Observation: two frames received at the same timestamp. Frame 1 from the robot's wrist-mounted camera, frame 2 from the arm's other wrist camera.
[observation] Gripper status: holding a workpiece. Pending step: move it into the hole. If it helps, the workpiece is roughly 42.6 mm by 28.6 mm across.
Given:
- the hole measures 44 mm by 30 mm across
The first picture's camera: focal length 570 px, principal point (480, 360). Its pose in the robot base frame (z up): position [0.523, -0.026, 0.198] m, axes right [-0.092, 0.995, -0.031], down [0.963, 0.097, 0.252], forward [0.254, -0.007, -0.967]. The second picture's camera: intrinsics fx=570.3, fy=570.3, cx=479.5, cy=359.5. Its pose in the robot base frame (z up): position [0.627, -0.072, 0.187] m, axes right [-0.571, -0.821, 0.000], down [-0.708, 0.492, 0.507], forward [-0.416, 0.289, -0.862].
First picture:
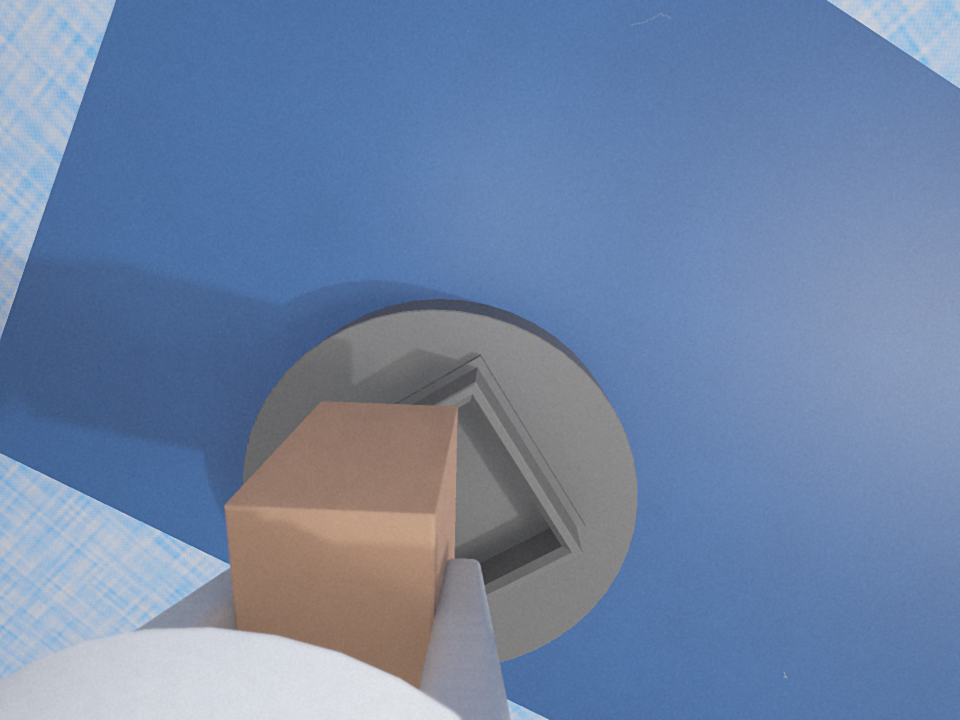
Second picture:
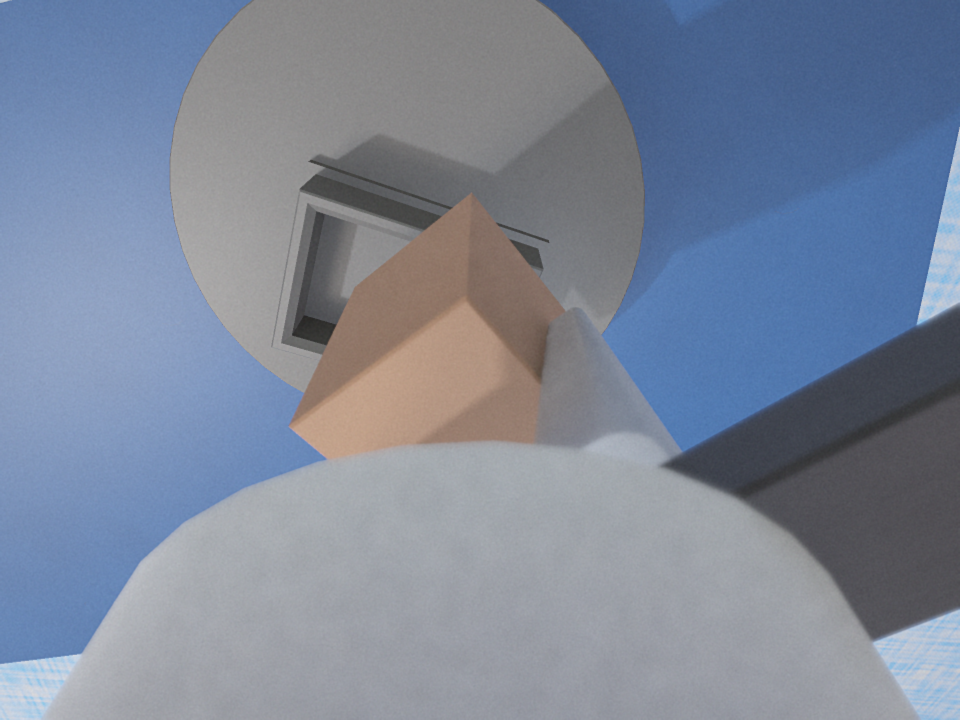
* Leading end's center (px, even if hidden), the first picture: (390, 495)
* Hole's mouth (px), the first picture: (464, 507)
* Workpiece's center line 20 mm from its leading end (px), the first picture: (371, 547)
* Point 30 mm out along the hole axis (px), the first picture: (454, 586)
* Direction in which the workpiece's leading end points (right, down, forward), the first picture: [0.03, -0.25, 0.97]
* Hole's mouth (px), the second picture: (401, 310)
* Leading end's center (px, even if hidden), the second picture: (483, 322)
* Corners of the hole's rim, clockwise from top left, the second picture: (314, 213), (520, 280), (475, 392), (289, 339)
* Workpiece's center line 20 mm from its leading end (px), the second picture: (483, 376)
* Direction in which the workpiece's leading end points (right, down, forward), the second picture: [0.00, -0.51, 0.86]
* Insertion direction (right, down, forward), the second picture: [0.00, -0.51, 0.86]
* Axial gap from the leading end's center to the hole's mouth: 11.6 mm
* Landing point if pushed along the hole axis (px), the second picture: (482, 298)
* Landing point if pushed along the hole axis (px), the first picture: (399, 472)
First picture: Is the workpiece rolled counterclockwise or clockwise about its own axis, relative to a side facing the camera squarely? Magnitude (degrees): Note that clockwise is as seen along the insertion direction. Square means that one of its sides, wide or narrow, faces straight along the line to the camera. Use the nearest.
19 deg counterclockwise
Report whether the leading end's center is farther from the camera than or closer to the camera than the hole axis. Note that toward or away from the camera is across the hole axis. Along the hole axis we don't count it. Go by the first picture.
Closer
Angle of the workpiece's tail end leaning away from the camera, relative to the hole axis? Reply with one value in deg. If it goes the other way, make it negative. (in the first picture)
0
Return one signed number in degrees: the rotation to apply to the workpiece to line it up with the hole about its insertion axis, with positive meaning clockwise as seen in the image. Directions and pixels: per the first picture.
-33
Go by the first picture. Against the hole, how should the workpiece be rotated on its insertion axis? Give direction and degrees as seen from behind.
Anticlockwise 33°
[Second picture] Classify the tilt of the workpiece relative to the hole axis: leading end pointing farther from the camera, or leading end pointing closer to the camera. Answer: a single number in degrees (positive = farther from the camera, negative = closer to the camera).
0
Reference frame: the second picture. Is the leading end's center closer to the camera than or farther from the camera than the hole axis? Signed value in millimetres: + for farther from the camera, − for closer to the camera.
-5.6
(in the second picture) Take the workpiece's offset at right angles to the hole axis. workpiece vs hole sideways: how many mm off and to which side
17.0 mm, right
